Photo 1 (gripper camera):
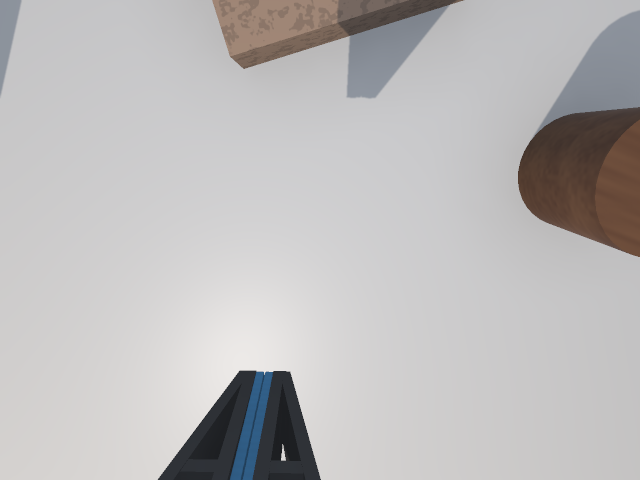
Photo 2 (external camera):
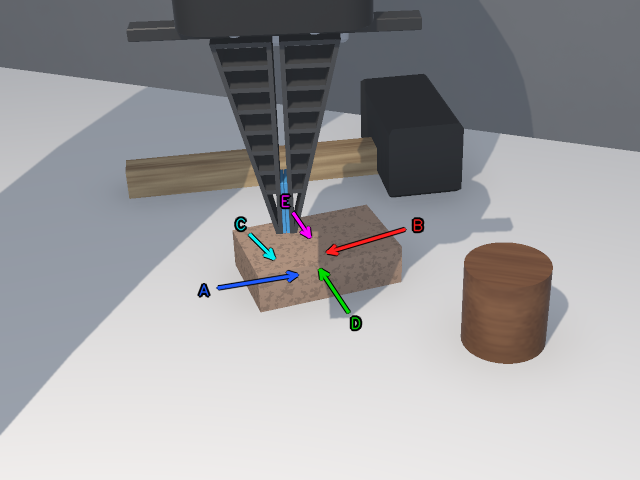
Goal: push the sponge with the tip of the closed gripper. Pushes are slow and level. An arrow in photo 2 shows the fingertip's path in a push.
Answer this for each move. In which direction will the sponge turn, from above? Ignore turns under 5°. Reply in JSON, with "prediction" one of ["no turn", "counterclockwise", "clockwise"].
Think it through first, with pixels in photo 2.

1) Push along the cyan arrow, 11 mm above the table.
Center of mass: [316, 255]
Path: [250, 234] to [273, 258]
Looking along the push, its line passes 23 mm right of the center of mass.
Pushing on the right turns it counterclockwise.
Answer: {"prediction": "counterclockwise"}
